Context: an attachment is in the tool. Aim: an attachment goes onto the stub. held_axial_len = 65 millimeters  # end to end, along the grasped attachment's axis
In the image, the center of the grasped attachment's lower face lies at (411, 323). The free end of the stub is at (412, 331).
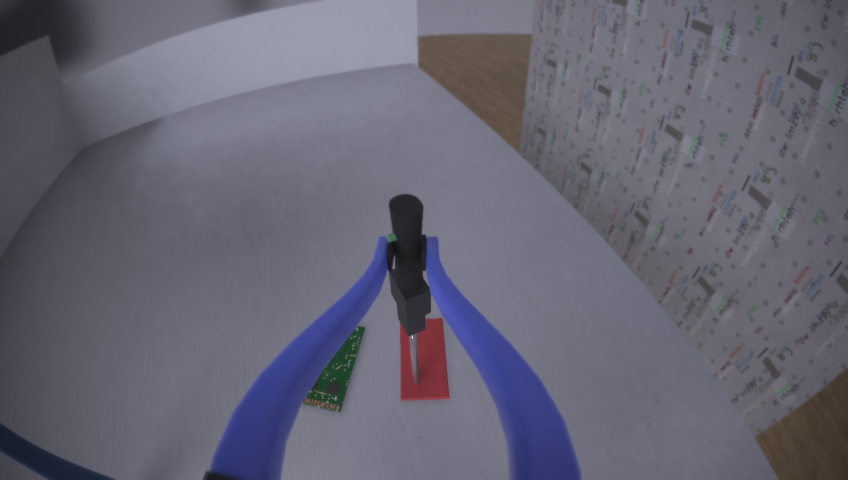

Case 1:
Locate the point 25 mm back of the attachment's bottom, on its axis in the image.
(409, 288)
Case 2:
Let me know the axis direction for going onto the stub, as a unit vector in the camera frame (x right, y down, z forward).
[0.01, 0.74, 0.67]
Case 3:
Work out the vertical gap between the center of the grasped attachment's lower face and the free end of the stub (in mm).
14.3
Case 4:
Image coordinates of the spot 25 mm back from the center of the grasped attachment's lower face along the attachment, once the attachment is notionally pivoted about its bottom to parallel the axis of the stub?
(409, 287)
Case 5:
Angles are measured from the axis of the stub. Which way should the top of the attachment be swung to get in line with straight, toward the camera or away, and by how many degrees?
Away from the camera, 2°
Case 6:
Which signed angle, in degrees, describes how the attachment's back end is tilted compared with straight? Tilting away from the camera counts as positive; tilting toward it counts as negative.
-2°
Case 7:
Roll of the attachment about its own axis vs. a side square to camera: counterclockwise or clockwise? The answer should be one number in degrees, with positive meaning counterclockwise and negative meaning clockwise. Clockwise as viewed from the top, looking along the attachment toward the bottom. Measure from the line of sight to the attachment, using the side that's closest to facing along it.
23
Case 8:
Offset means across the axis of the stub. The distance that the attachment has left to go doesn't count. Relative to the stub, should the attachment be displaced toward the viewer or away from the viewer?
Away from the viewer
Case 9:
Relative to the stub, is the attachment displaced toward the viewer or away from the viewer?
Toward the viewer
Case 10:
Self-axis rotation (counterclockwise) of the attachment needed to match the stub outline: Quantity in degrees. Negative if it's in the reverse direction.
-24
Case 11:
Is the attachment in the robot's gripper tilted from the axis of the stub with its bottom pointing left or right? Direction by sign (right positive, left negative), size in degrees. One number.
-1
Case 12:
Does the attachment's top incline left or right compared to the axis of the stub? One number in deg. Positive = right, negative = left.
1
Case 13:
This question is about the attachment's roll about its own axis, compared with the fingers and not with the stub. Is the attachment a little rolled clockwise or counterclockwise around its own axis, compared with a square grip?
Counterclockwise
